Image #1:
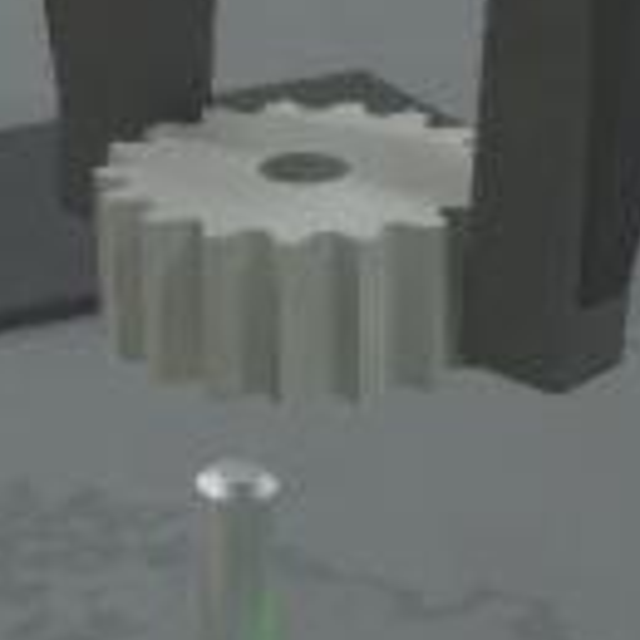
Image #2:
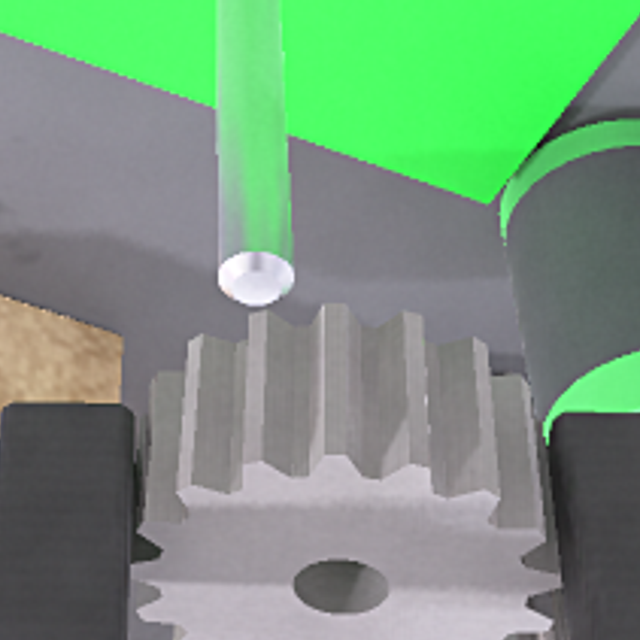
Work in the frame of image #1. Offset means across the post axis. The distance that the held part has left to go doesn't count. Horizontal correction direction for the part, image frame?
left
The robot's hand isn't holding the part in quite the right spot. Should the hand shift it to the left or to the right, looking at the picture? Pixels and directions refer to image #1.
It should shift it to the left.
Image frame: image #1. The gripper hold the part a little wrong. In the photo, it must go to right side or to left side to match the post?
Left side
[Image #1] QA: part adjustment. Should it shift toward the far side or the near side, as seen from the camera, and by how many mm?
Far side, 4 mm
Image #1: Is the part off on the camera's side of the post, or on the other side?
the camera's side
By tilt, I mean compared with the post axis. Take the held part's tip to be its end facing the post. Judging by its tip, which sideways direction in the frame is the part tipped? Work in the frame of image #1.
Right
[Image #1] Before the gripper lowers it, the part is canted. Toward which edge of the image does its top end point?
Left
